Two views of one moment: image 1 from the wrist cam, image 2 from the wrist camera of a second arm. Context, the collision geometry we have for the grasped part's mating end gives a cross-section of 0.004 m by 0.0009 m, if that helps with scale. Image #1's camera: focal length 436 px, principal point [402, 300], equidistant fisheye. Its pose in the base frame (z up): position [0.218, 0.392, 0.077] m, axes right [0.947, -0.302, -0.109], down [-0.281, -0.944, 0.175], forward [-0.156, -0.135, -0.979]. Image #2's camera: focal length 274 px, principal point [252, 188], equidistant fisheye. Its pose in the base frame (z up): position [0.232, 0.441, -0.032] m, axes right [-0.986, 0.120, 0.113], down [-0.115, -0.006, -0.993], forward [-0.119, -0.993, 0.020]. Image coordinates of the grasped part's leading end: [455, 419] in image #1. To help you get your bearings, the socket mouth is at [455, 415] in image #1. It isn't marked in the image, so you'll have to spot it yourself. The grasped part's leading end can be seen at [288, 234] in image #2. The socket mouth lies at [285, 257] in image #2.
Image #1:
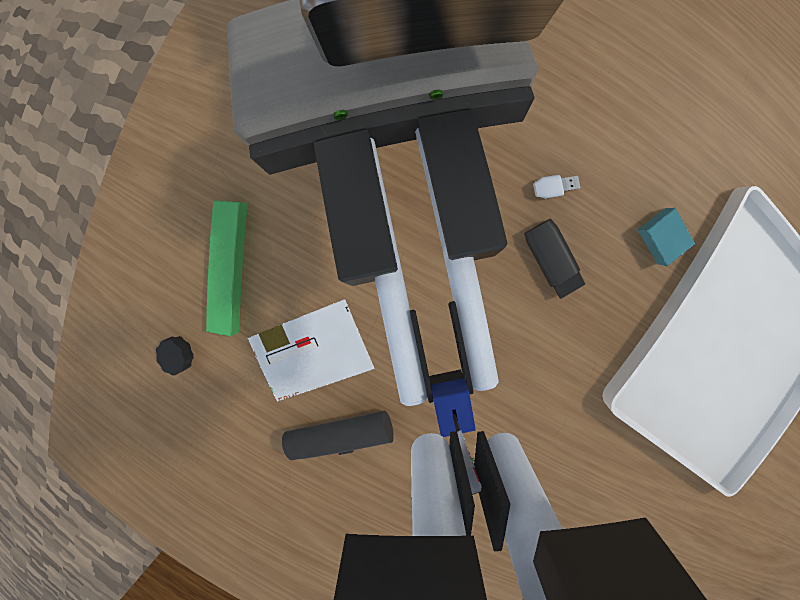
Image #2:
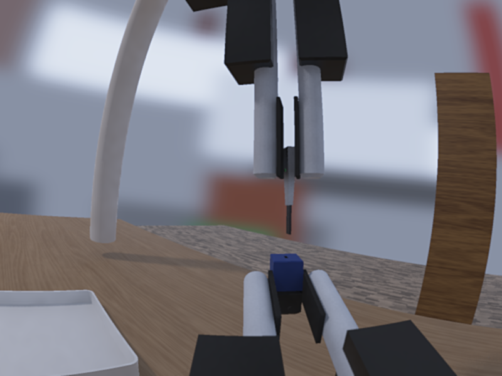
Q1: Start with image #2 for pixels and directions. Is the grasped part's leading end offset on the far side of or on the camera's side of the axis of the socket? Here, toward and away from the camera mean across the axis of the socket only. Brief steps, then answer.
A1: Image #2: tip at [288, 234], socket at [285, 257]
Image #1: tip at [455, 419], socket at [455, 415]
Let g be the gap along the axis, d the offset away from image #2's camera, and s the offset to the right in image #2
s ≈ 0.8 mm
In image #2 it looks 9.4 mm out along the axis: 0.98 g + 0.21 d = 9.4
In image #1 it looks 1.3 mm out along the axis: 0.44 g + 0.88 d - 0.19 s = 1.3
Solving: g = 10.3 mm, d = -3.5 mm
So: Camera's side
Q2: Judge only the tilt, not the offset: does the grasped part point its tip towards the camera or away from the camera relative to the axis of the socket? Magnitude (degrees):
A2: 0°
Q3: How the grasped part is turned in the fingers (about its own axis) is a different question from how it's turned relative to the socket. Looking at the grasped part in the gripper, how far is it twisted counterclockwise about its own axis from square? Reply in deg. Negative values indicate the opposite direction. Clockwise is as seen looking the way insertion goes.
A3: 23
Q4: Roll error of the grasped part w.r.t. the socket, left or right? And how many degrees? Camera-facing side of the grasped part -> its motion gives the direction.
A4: Right, 9°
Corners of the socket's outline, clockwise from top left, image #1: [451, 409], [455, 409], [458, 420], [454, 421]
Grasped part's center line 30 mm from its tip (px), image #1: [468, 470]
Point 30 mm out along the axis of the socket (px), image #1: [466, 460]
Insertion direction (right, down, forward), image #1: [0.01, -0.17, 0.98]
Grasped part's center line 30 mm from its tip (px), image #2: [289, 160]
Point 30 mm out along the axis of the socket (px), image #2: [287, 186]
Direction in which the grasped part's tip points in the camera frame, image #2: [-0.01, 1.00, -0.04]
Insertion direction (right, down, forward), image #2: [-0.01, 1.00, -0.04]
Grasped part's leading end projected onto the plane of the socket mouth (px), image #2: [287, 258]
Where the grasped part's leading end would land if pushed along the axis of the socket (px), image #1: [452, 406]
